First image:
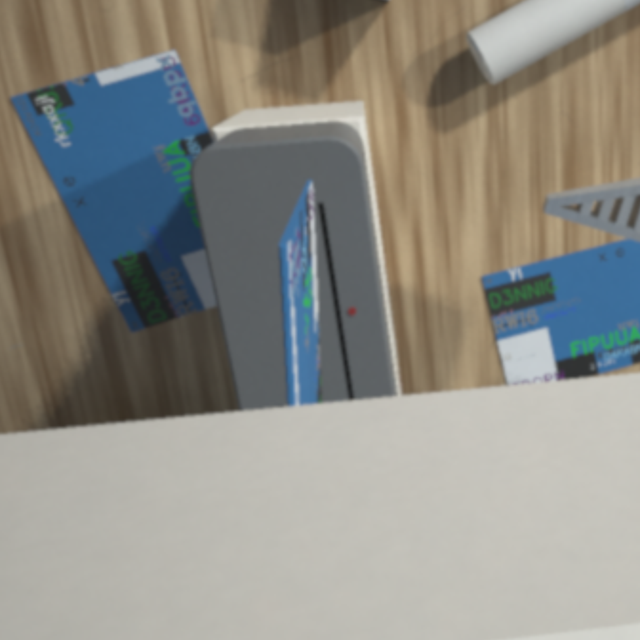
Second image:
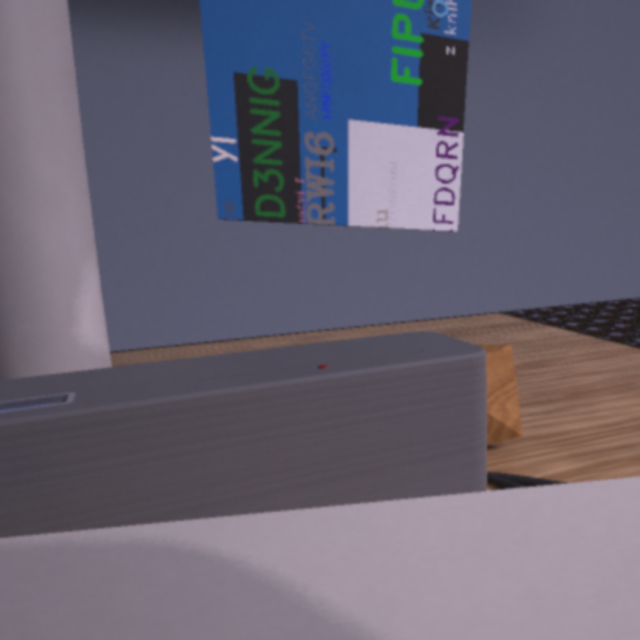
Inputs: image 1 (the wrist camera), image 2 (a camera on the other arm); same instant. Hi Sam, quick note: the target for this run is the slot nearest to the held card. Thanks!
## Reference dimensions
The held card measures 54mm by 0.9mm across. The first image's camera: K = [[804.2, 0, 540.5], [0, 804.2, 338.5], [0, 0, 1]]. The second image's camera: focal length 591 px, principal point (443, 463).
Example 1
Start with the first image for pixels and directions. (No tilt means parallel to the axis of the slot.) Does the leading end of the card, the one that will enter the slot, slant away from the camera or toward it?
away
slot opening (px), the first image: (337, 312)
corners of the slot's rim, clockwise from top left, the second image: (199, 379), (419, 350), (421, 351), (200, 381)
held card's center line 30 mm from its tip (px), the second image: (344, 69)
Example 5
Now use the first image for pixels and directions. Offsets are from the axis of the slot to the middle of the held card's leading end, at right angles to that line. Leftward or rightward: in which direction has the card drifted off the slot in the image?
Leftward
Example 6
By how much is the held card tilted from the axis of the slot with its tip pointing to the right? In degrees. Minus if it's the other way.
-1
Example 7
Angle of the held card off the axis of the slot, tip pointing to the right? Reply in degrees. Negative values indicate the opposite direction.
-1
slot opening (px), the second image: (318, 364)
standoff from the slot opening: 29.9 mm
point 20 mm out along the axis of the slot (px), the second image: (308, 275)
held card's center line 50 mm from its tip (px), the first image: (307, 388)
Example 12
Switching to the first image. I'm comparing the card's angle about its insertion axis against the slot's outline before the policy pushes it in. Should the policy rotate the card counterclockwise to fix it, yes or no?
Yes.
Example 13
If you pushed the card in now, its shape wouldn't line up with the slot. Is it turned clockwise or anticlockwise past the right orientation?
It's turned clockwise past it.
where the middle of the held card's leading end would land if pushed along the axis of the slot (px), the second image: (357, 357)
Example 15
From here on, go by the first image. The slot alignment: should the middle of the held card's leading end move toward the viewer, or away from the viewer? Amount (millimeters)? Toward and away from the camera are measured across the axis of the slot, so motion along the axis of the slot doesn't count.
away, 9.2 mm
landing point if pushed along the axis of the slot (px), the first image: (322, 273)
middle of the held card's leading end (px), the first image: (315, 311)
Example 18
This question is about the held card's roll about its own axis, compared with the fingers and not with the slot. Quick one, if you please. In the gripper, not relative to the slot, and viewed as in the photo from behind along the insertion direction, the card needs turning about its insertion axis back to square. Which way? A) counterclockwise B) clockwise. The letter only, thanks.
A
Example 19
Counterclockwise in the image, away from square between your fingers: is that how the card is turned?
No
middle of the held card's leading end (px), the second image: (345, 226)
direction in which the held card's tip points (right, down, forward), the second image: [-0.06, 0.92, 0.39]
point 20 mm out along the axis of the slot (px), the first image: (334, 340)
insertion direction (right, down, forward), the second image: [0.03, 0.92, 0.38]
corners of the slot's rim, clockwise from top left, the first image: (318, 207), (324, 206), (355, 408), (350, 409)
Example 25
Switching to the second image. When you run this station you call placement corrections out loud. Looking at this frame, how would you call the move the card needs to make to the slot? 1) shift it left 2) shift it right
1
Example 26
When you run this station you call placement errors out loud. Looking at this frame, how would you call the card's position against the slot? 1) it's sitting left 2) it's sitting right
2
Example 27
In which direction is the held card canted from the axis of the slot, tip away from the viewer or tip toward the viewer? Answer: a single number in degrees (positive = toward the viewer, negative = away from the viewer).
-1
